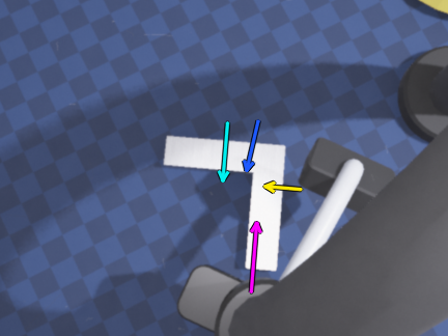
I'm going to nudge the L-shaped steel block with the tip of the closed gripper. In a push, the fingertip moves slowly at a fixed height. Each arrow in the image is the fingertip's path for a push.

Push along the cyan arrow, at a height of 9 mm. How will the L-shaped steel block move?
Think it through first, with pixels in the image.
The push goes from [227, 123] to [222, 180].
In the image, it goes mostly down.
The center of mass is at [242, 185].
The push's line passes left of the center of mass.
Pushing down, left of the center of mass, turns it counterclockwise.
Answer: It slides, and turns counterclockwise by about 15° (seen from above).
